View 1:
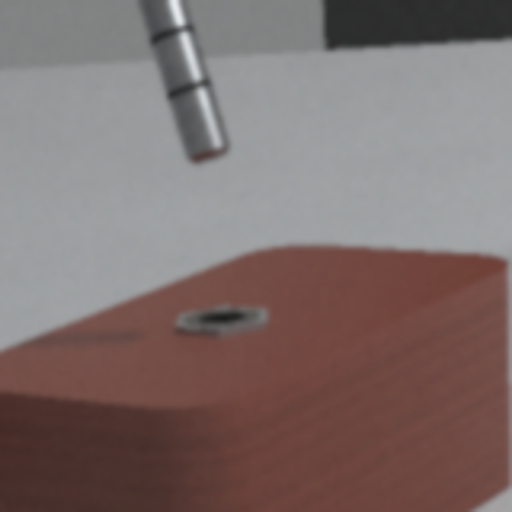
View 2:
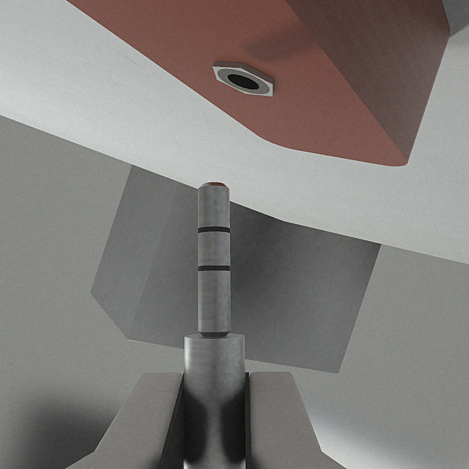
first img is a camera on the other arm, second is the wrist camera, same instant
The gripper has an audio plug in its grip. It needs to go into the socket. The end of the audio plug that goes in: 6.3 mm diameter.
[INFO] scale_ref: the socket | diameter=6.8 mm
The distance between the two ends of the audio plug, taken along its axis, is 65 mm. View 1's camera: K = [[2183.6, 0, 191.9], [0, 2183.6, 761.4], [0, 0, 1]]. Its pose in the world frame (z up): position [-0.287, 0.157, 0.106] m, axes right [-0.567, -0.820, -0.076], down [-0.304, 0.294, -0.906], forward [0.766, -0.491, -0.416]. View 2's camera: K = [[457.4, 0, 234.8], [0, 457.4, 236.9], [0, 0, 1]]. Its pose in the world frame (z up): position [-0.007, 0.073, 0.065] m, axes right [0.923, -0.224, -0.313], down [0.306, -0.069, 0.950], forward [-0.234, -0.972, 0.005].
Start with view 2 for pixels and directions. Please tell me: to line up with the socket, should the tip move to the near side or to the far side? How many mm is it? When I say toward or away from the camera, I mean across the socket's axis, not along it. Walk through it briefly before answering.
View 2: tip at (213, 184), socket at (243, 81)
View 1: tip at (210, 159), socket at (221, 317)
Let g be the gap along the axis, d the offset away from view 2's camera, and s the offset to the right in view 2
s ≈ 0.8 mm
In view 2 it looks 20.5 mm out along the axis: 0.95 g + 0.31 d = 20.5
In view 1 it looks 0.0 mm across the axis (right is positive): 0.96 d - 0.28 s = 0.0
Solving: g = 21.5 mm, d = 0.2 mm
So: 0.2 mm to the near side
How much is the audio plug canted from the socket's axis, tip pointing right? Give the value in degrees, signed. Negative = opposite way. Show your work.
Tip at (213, 184)
50 mm back along its center line: (215, 443)
If it were straight, that would be at (136, 419)
The difference has a component of 78.7 px right
At about 5.09 px/mm, that's 78.7 / 5.09 = 15.5 mm
Its tail end leans asin(15.5 / 50) = 18° that way, so its tip points left
So: -18
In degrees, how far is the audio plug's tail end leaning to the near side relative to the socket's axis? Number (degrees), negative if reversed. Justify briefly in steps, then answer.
If it were straight, the audio plug would be seen about 85° from end-on
It's seen about 76° from end-on
Its tail end leans 85 - 76 = 9° to the near side, so its tip points to the far side
So: 9
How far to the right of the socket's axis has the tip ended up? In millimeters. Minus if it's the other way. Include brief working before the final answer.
Tip at (213, 184), socket at (243, 81)
Gap along the axis ≈ 21.5 mm
Pushed straight in, it lands at (247, 83)
Its miss has a component of 3.9 px right
Scale that way ≈ 4.98 px/mm
Offset = 3.9 / 4.98 = 0.8 mm
So: 0.8
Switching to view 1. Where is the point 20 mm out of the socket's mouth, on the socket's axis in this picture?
(211, 172)
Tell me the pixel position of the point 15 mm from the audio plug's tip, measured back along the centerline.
(176, 50)
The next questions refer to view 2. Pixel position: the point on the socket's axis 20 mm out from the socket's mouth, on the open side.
(212, 176)
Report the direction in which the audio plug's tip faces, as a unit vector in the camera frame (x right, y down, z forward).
[-0.01, -0.99, 0.12]
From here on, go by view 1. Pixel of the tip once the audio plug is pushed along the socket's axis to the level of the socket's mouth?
(222, 316)
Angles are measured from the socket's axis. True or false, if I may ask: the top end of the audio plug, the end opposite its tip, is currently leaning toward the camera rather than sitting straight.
False
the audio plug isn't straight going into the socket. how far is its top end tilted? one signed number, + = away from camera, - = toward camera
+15°
